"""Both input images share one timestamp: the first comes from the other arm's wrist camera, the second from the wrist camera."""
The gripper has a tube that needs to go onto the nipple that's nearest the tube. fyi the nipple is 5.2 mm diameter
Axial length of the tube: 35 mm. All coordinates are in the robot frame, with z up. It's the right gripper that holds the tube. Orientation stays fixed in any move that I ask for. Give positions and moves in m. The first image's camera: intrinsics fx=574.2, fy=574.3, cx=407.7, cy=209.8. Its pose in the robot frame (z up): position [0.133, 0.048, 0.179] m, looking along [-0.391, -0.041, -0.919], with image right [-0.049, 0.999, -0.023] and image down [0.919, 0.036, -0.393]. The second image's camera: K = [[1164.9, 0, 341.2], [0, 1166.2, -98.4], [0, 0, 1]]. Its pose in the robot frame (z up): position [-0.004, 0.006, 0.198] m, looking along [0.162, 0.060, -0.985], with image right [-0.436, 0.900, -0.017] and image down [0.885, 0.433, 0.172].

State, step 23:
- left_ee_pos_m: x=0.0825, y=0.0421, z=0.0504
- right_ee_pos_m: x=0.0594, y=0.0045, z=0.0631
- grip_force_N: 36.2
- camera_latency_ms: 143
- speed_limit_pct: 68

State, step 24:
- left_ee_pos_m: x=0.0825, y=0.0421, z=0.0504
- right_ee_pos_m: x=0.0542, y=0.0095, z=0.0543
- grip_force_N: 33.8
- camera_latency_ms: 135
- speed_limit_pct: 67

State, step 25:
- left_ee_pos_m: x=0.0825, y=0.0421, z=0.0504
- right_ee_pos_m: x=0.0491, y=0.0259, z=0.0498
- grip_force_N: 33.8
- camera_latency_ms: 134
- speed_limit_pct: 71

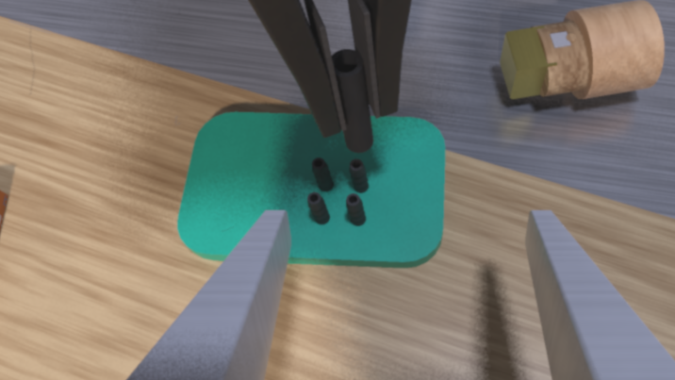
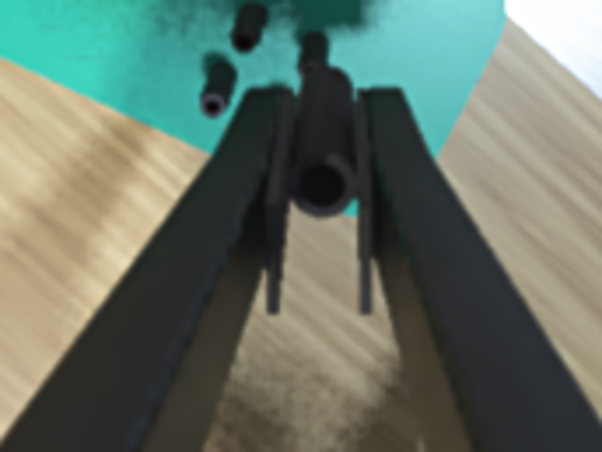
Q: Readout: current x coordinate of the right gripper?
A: 0.0491 m
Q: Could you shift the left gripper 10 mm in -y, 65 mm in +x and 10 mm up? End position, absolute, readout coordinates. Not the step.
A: x=0.1475, y=0.0321, z=0.0604
